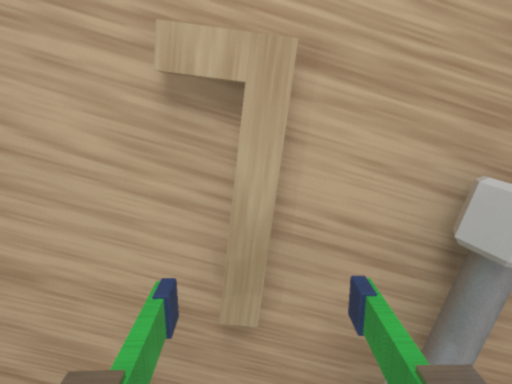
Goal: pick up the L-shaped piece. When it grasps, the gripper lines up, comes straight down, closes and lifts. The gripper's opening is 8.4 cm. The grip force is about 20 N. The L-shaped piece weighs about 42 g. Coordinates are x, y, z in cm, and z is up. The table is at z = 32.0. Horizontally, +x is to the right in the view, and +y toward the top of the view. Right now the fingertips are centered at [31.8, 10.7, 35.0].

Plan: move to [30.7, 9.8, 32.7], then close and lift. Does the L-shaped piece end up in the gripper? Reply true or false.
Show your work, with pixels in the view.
Open fingertips: [168, 289] and [318, 287]
Their height above the table: 0.7 cm
Way in: clear.
The fingers overlap it by 1.0 cm from their tips.
Width at the pads: 2.3 cm
Once gripped, the pads press on it head-on.
Weight: about 42 g
Center of mass: [244, 163], 7.1 cm horizontally from the middle of where it's gripped
The pads can hold that.
Answer: true

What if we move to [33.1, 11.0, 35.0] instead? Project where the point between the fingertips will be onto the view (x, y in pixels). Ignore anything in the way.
[291, 290]

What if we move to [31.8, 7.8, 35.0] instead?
[263, 345]

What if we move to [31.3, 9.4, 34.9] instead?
[255, 317]
